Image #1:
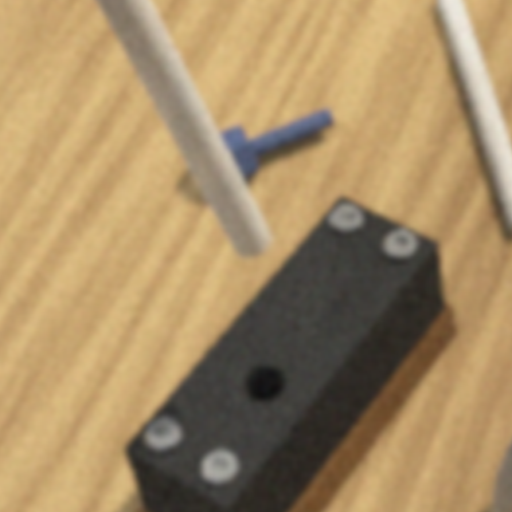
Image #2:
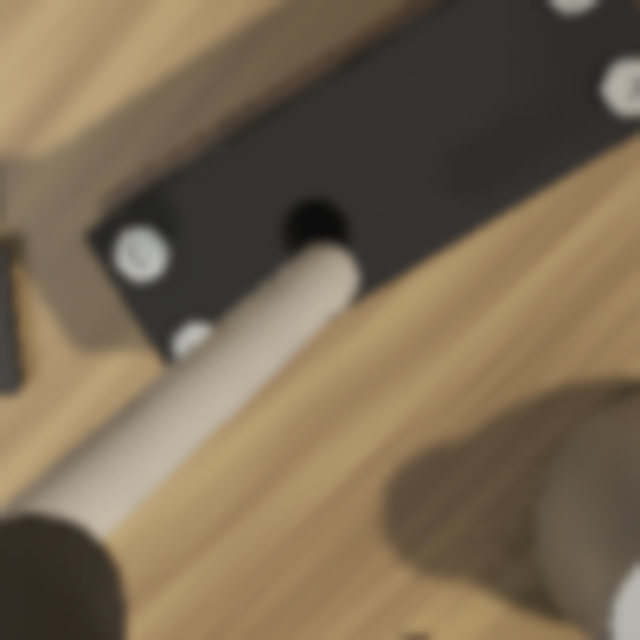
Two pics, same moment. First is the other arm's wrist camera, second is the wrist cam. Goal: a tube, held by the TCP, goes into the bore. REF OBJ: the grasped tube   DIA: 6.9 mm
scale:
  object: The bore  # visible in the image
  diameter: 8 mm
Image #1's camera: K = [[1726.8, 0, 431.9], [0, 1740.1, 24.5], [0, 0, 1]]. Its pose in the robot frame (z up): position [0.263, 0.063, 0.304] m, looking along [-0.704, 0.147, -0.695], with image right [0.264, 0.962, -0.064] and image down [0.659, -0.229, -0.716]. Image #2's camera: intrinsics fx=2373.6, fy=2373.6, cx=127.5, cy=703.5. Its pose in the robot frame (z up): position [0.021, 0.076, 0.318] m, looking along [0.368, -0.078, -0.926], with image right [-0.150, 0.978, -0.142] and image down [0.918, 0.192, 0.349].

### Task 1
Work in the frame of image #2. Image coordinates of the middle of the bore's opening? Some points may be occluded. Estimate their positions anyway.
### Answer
(315, 232)
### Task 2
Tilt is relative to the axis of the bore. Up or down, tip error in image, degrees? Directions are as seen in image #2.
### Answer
Up 2°
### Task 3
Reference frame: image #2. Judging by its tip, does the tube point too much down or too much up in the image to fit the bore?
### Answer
up
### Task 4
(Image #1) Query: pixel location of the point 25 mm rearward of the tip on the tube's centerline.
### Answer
(208, 159)
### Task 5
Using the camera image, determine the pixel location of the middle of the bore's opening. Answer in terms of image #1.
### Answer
(264, 383)
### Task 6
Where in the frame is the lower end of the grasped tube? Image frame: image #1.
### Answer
(251, 241)
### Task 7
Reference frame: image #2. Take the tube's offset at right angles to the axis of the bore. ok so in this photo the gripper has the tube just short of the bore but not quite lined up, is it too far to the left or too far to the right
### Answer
too far to the right
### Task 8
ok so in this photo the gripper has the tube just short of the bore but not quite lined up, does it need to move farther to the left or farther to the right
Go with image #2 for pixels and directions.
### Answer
farther to the left
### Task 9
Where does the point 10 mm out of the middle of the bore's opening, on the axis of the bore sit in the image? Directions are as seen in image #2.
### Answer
(309, 247)
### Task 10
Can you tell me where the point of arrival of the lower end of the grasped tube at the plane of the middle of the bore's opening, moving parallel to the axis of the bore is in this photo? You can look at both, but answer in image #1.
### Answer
(279, 369)
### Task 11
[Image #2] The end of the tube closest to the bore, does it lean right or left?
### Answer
It leans right.
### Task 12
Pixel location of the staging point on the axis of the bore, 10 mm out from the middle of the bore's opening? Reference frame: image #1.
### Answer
(257, 352)
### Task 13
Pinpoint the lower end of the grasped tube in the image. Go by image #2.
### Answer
(324, 278)
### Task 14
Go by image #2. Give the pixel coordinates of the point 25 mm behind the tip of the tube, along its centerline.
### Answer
(261, 335)
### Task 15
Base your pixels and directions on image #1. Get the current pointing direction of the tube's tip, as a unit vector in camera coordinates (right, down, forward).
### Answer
[0.21, 0.62, 0.76]
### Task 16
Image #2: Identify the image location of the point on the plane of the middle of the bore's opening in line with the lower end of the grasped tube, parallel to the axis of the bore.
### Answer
(345, 219)
